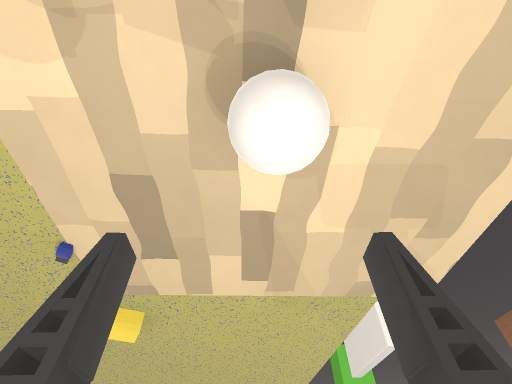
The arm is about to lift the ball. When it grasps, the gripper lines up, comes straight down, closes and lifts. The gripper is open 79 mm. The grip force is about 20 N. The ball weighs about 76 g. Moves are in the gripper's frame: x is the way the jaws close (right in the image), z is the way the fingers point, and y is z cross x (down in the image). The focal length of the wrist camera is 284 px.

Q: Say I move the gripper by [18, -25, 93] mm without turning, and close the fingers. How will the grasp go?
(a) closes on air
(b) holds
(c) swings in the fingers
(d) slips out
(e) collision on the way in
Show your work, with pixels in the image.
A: Open fingertips: [209, 70] and [360, 71]
Their height above the table: 38 mm
Way in: clear.
The fingers overlap it by 7 mm from their tips.
They meet a corner or a slope.
That's too steep for friction to hold.
Answer: d
